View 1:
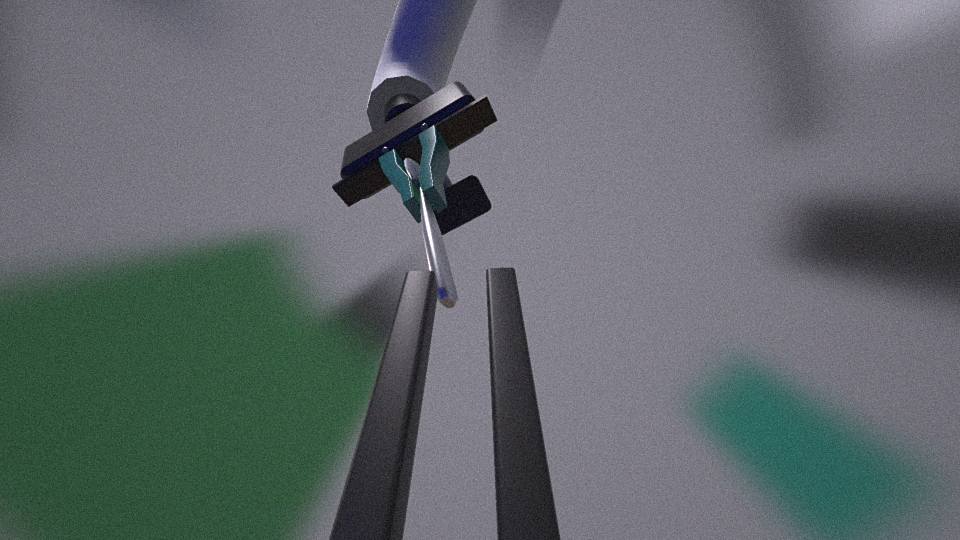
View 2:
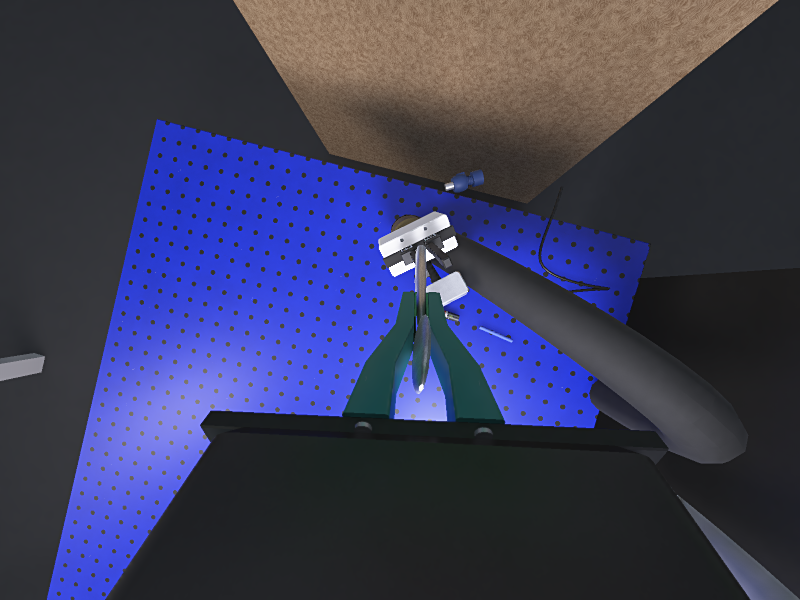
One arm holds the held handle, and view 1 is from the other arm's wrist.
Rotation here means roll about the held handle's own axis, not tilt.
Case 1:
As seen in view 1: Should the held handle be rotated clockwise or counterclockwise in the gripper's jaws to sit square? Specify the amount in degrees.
11° clockwise
